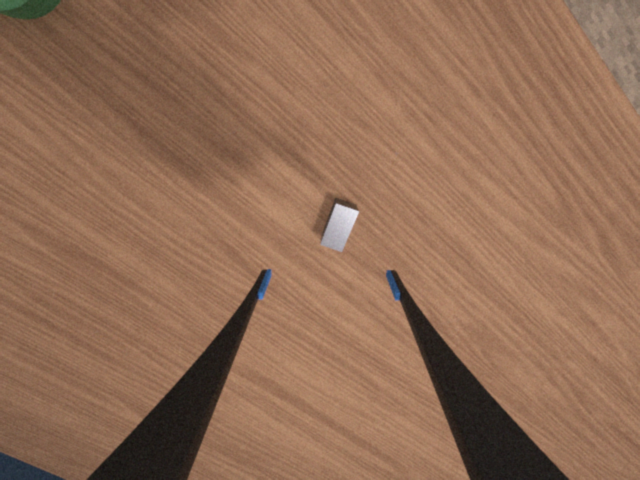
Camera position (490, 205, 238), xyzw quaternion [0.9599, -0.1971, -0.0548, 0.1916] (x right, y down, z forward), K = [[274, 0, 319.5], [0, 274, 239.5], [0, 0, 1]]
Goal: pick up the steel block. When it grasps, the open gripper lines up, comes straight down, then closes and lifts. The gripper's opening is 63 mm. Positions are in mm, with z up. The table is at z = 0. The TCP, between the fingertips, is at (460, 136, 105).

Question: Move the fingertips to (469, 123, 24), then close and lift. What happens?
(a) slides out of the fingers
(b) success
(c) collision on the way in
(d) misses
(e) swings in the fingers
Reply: d
